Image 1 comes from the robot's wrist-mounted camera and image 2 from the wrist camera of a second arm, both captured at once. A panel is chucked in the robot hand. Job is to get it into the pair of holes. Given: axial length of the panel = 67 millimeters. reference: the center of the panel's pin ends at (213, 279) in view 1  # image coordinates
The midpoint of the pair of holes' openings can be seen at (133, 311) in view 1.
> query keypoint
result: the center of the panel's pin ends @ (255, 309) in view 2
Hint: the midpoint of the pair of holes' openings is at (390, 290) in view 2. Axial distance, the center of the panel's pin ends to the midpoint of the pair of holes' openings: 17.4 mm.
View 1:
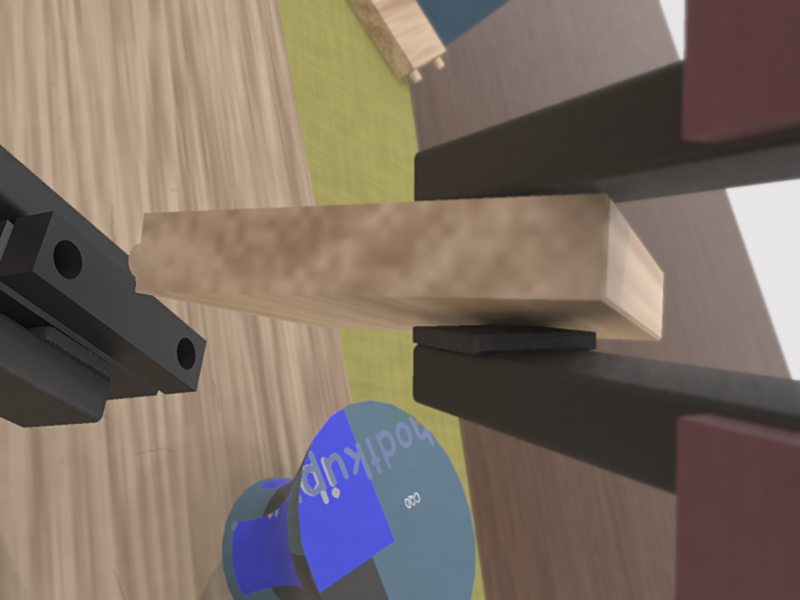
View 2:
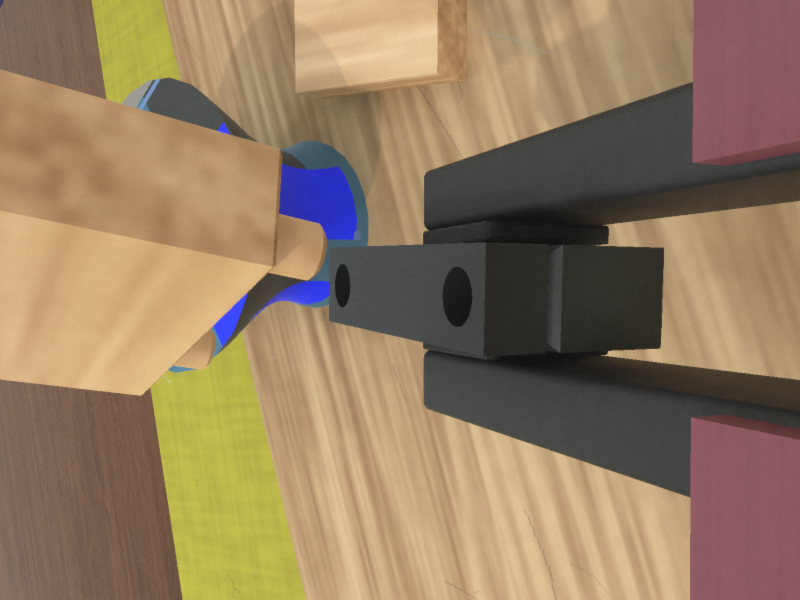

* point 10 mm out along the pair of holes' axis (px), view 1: (183, 304)
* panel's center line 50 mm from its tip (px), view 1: (510, 281)
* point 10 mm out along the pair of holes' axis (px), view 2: (311, 290)
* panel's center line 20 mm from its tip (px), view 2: (55, 273)
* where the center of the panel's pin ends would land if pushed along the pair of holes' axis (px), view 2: (401, 307)
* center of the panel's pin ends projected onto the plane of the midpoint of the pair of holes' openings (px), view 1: (124, 292)
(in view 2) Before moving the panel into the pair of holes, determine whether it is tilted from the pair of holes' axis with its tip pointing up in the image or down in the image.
down
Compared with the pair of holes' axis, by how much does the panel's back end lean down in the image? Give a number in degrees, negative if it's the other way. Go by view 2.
-10.5
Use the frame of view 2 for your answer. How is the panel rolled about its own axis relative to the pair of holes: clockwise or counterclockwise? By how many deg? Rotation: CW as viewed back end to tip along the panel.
counterclockwise, 21.9°
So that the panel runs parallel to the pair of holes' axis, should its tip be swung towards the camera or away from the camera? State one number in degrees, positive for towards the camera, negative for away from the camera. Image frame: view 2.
3.1
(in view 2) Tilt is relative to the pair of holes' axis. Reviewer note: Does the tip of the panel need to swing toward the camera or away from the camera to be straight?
The tip needs to swing 3.1° toward the camera.
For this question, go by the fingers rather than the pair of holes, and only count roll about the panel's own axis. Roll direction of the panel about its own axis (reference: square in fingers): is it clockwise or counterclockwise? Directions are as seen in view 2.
clockwise
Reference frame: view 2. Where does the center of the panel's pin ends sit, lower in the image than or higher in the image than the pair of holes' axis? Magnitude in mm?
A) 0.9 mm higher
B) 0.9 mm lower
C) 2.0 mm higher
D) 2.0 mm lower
D
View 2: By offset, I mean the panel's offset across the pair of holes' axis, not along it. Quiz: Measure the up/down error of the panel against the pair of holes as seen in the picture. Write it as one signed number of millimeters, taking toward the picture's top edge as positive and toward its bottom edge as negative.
-2.0 mm
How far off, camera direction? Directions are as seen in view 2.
3.0 mm too close to the camera.
